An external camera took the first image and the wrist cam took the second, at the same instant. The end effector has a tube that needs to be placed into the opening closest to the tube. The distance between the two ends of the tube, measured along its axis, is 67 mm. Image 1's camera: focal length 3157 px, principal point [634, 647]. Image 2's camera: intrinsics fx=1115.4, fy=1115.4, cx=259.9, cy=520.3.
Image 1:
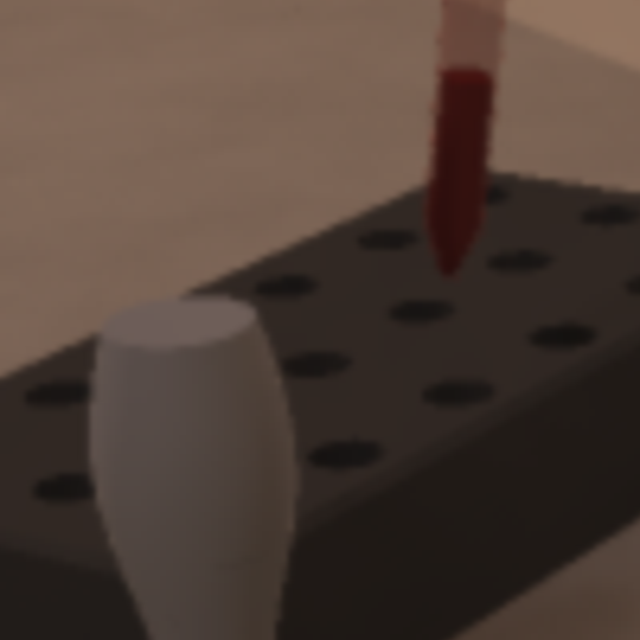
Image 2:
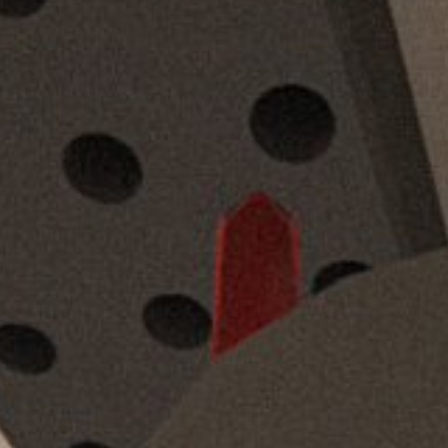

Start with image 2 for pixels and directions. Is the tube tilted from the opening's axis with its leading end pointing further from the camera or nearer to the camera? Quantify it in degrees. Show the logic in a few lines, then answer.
If it were straight, the tube would be seen about 36° from end-on
It's seen about 29° from end-on
Its tail end leans 36 - 29 = 7° nearer to the camera, so its leading end points further from the camera
Answer: further, 7°

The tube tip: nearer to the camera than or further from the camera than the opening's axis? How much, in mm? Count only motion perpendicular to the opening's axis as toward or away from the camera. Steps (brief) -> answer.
Image 2: leading end at [257, 198], opening at [292, 125]
Image 1: leading end at [448, 276], opening at [459, 392]
Let g be the gap along the axis, d the offset away from image 2's camera, and s the offset to the right in image 2
s ≈ -2.5 mm
In image 2 it looks 10.7 mm out along the axis: 0.53 g + 0.85 d + 0.01 s = 10.7
In image 1 it looks 20.5 mm out along the axis: 0.94 g - 0.13 d - 0.32 s = 20.5
Solving: g = 20.9 mm, d = -0.4 mm
Answer: nearer, 0.4 mm

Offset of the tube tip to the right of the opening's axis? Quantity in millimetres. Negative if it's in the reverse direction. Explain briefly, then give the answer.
Leading end at [257, 198], opening at [292, 125]
Gap along the axis ≈ 21.0 mm
Pushed straight in, it lands at [277, 118]
Its miss has a component of 16.3 px to the left
Scale that way ≈ 6.53 px/mm
Offset = 16.3 / 6.53 = 2.5 mm
Answer: -2.5
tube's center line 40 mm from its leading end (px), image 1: [469, 59]
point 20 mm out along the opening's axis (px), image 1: [451, 286]
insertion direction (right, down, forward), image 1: [0.05, 0.90, 0.43]
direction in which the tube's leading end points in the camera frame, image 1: [-0.12, 0.87, 0.47]
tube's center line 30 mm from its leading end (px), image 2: [257, 323]
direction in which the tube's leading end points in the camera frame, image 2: [0.00, -0.71, 0.70]
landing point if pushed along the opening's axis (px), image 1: [456, 388]
